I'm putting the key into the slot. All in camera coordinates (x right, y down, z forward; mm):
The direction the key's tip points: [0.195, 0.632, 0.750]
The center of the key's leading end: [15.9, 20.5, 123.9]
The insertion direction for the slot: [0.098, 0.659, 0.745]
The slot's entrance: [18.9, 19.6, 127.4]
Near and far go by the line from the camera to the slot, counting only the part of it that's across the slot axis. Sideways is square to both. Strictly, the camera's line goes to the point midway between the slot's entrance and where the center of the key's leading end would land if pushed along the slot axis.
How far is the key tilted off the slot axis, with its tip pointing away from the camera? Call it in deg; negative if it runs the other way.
2

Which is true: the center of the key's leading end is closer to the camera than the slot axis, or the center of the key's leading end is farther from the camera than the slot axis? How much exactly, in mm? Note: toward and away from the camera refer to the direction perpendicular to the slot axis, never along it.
Closer, 3.2 mm

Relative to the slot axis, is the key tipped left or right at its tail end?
Left

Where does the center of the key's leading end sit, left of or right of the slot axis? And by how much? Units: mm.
Left, 2.5 mm
